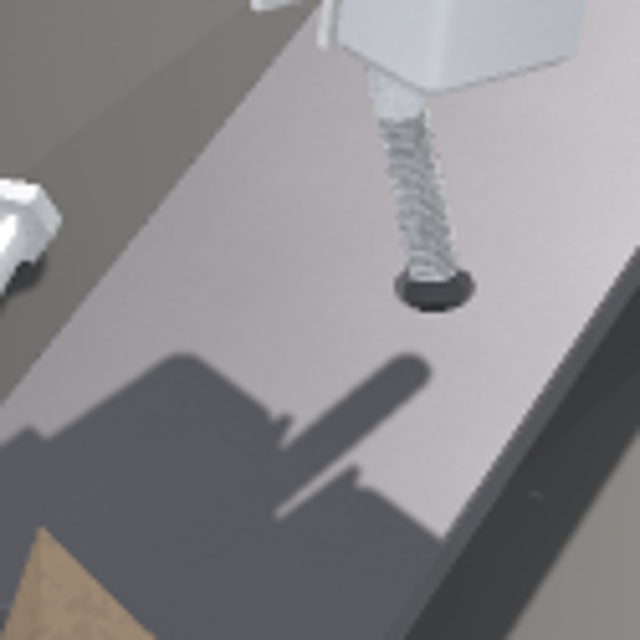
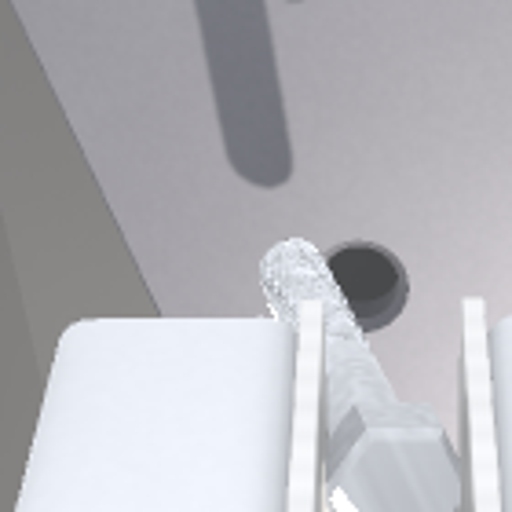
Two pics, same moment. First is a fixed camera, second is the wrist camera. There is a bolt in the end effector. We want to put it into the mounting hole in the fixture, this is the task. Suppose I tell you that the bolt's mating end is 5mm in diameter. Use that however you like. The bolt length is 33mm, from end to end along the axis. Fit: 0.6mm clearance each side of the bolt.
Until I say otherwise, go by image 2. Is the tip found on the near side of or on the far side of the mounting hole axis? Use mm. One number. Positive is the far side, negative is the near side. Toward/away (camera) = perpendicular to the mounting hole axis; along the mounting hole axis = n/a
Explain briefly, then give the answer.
Image 2: tip at [291, 268], mounting hole at [359, 287]
Image 1: tip at [434, 271], mounting hole at [434, 287]
Let g be the gap along the axis, d the offset away from image 2's camera, and s the offset to the right in image 2
s ≈ -5.4 mm
In image 2 it looks -0.5 mm out along the axis: 0.4 g + 0.92 d + 0.05 s = -0.5
In image 1 it looks 1.5 mm out along the axis: 0.78 g + 0.33 d + 0.53 s = 1.5
Solving: g = 7.0 mm, d = -3.3 mm
So: -3.3

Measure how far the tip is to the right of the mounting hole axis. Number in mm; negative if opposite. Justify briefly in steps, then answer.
Tip at [291, 268], mounting hole at [359, 287]
Gap along the axis ≈ 7.0 mm
Pushed straight in, it lands at [300, 234]
Its miss has a component of 68.3 px left
Scale that way ≈ 12.73 px/mm
Offset = 68.3 / 12.73 = 5.4 mm
So: -5.4

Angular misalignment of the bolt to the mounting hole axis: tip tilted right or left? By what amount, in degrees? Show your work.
Tip at [291, 268]
30 mm back along its center line: [388, 473]
If it were straight, that would be at [237, 474]
The difference has a component of 147.8 px right
At about 17.49 px/mm, that's 147.8 / 17.49 = 8.5 mm
Its back end leans asin(8.5 / 30) = 16° that way, so its tip points left
So: 16° left
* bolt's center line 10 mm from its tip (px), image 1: [415, 177]
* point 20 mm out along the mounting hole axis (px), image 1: [435, 121]
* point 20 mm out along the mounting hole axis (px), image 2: [340, 406]
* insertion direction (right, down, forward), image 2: [0.03, -0.24, 0.97]
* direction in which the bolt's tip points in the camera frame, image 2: [-0.26, -0.24, 0.94]
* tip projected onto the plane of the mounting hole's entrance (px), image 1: [434, 328]

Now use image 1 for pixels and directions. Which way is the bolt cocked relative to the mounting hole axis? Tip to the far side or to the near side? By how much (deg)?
13° to the near side

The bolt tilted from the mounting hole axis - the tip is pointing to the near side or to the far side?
near side
